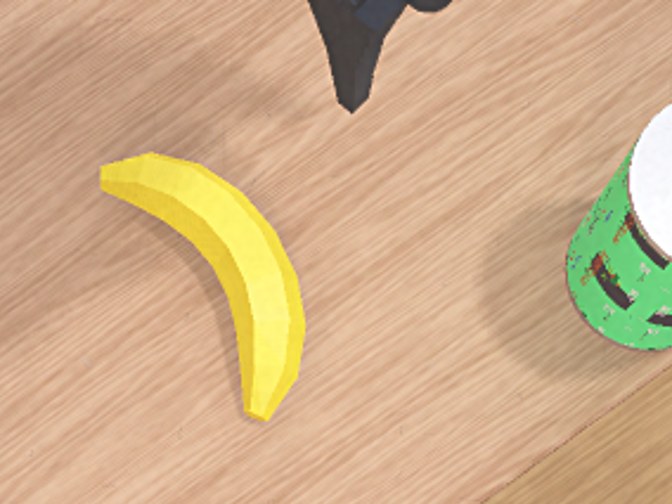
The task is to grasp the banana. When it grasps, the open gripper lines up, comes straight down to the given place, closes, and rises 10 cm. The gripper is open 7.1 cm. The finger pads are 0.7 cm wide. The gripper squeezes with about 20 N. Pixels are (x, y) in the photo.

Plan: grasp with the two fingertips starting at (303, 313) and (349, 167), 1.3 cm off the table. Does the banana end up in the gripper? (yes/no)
no
